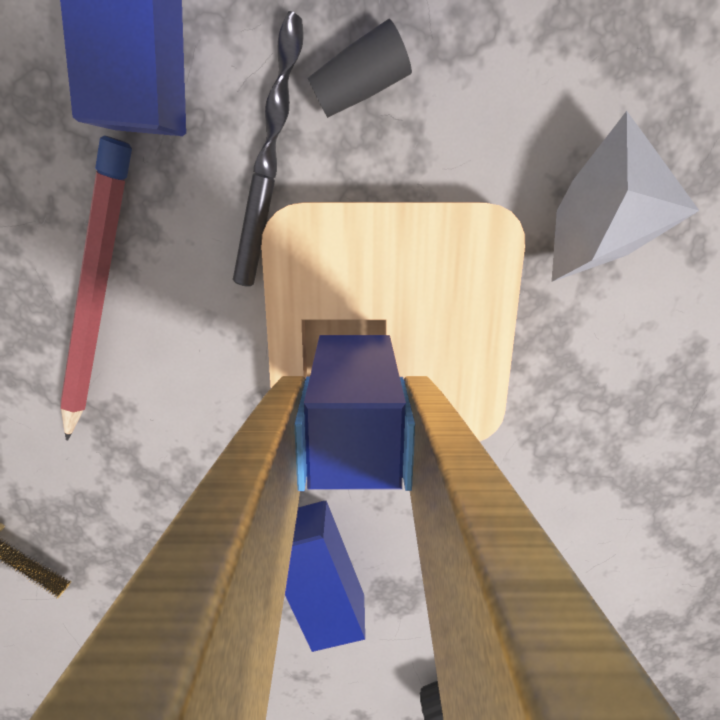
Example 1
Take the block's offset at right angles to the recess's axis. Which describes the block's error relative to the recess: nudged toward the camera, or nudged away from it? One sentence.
It's nudged away from the camera.
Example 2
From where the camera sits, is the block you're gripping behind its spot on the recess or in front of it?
Behind
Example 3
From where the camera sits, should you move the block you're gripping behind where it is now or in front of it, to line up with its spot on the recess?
In front
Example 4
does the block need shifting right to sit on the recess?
no
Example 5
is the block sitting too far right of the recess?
yes
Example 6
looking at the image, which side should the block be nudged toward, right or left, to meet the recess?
left
